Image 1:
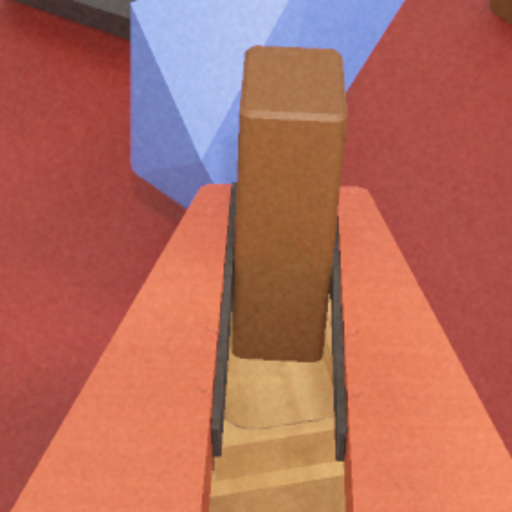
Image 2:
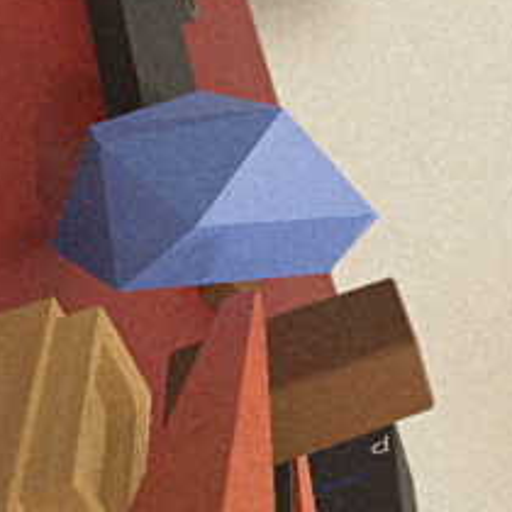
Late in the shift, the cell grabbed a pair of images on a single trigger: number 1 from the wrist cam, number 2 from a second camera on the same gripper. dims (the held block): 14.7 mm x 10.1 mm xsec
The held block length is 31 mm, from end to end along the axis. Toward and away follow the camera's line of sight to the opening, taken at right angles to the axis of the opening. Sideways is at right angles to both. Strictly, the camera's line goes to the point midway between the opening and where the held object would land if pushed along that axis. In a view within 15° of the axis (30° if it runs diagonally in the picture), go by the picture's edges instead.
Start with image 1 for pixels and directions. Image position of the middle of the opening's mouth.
(274, 356)
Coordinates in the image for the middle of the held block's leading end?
(277, 319)
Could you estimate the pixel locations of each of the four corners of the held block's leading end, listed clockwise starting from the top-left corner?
(241, 280), (316, 284), (318, 363), (235, 358)
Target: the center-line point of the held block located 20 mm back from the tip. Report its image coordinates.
(287, 174)
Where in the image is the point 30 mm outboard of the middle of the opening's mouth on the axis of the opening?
(277, 155)
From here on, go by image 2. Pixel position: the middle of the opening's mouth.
(119, 430)
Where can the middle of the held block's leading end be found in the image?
(176, 421)
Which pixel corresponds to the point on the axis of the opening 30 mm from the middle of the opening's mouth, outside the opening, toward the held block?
(347, 355)
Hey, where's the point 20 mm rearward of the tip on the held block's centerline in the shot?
(330, 367)
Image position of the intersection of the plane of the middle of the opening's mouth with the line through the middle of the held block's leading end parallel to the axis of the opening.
(118, 440)
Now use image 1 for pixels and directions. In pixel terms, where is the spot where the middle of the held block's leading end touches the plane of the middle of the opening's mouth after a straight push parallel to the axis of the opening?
(277, 363)
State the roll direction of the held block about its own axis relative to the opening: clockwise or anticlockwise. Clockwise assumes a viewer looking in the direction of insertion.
Clockwise
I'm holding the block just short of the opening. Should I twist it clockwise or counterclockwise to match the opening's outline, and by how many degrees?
Counterclockwise, 13.5 degrees.
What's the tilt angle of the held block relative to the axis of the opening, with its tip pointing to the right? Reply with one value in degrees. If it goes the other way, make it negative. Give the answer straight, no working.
-2.1
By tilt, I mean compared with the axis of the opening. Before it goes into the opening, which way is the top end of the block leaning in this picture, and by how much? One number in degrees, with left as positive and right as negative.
-2.1°
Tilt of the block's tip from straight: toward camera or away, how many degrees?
Toward, 4.2°
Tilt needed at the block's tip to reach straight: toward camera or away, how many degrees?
Away, 4.2°
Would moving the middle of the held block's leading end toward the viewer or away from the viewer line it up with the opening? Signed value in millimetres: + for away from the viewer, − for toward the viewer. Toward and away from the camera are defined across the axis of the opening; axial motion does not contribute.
1.2
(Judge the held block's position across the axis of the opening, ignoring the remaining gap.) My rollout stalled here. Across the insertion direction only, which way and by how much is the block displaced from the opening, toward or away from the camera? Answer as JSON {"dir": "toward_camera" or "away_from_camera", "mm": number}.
{"dir": "toward_camera", "mm": 1.2}
